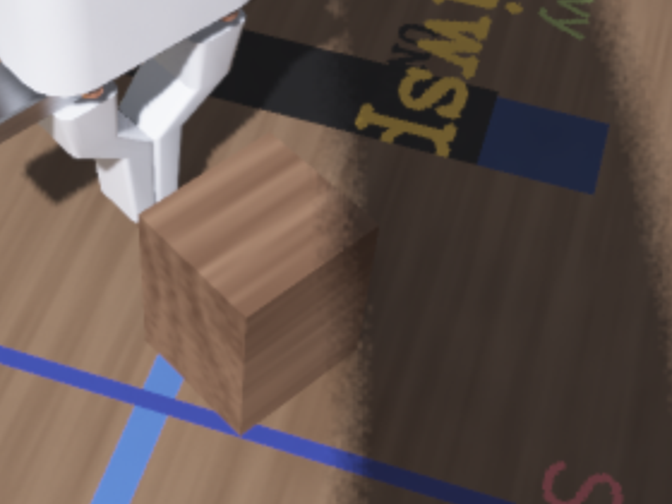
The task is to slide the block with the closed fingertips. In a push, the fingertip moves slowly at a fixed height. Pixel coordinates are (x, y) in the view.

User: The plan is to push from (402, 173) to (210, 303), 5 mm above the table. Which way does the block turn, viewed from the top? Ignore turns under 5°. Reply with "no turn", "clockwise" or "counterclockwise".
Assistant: counterclockwise
